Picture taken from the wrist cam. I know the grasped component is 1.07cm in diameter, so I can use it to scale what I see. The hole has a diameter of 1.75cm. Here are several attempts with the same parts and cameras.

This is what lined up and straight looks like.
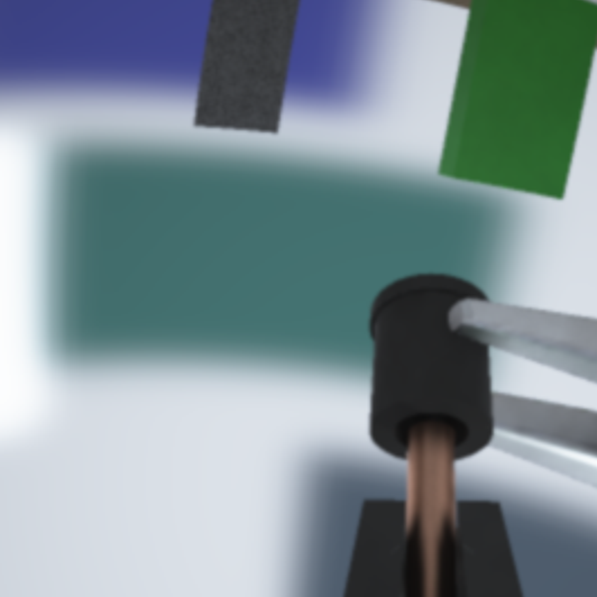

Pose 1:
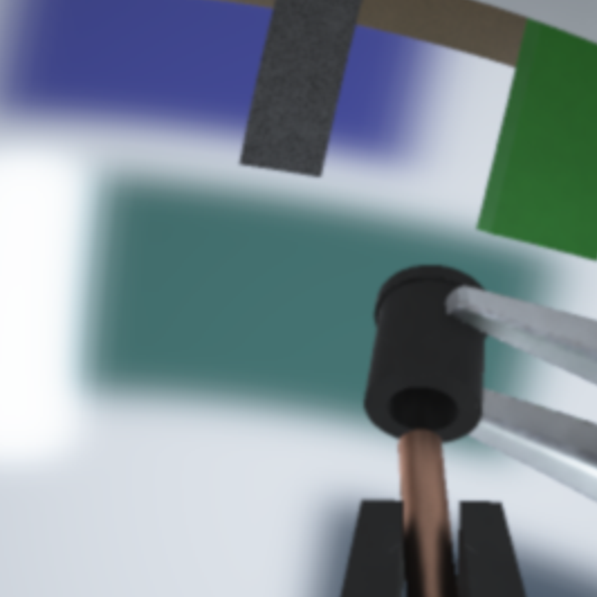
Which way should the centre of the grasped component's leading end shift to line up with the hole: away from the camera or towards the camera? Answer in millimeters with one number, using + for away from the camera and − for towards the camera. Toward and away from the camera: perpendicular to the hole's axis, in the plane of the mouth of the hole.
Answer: -2.1
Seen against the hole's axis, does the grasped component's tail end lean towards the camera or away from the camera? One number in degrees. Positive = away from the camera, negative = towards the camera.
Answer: -7
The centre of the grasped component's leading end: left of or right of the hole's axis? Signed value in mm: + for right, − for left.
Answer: 0.2
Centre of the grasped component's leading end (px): (419, 445)
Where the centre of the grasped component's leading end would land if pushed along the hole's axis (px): (423, 415)

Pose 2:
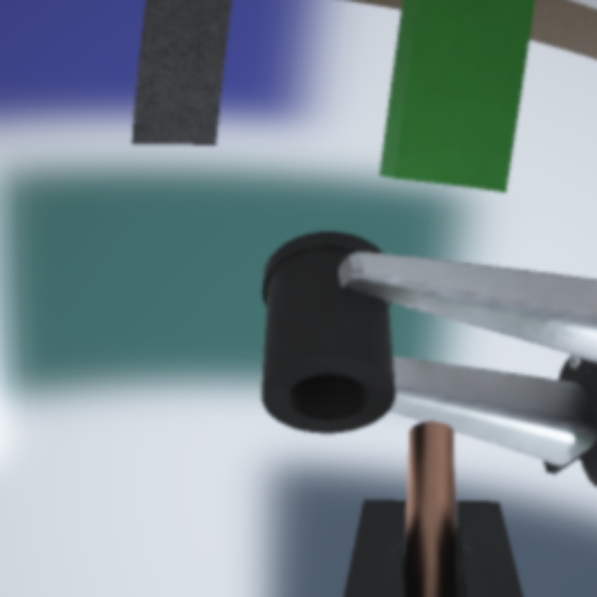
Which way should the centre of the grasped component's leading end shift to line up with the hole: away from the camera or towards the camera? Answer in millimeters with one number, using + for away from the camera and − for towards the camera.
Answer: -14.2
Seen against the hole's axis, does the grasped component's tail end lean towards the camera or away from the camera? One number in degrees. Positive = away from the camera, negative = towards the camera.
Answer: 0
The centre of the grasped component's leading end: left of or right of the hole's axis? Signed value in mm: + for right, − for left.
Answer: 22.4
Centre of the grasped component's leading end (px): (431, 433)
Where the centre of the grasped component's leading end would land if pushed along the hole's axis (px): (430, 426)
